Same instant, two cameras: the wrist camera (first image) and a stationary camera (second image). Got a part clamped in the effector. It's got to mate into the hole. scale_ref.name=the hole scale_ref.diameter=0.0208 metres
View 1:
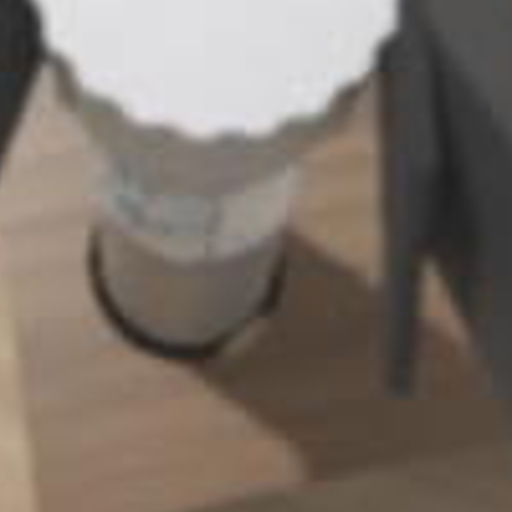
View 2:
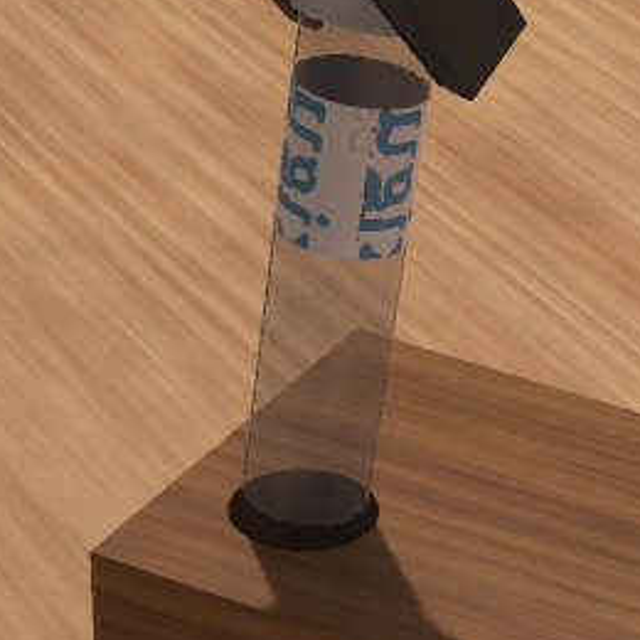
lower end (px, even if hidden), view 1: (187, 255)
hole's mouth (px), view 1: (186, 257)
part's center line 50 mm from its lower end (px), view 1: (200, 116)
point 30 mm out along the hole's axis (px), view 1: (173, 217)
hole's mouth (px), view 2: (303, 509)
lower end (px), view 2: (304, 497)
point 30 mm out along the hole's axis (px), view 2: (306, 320)
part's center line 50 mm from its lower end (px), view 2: (350, 166)
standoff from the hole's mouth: 2.2 mm
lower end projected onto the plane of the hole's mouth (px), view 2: (304, 510)
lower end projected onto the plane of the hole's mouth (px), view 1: (188, 258)
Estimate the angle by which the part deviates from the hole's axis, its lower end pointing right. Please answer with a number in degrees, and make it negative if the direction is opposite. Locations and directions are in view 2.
-6
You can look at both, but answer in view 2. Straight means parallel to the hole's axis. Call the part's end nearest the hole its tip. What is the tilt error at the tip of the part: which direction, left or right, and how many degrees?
Left, 6°
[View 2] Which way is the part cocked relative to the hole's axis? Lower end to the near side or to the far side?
near side
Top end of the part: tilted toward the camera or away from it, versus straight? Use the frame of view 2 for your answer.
Away
